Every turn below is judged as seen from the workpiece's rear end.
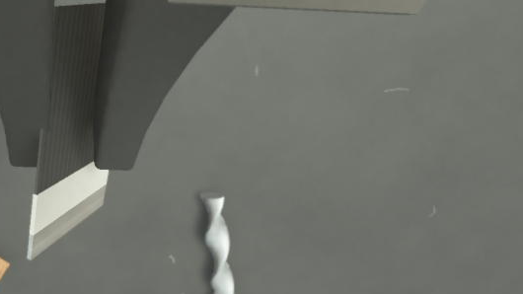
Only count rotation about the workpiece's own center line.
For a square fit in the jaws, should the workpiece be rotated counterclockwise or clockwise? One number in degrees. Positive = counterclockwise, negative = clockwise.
29
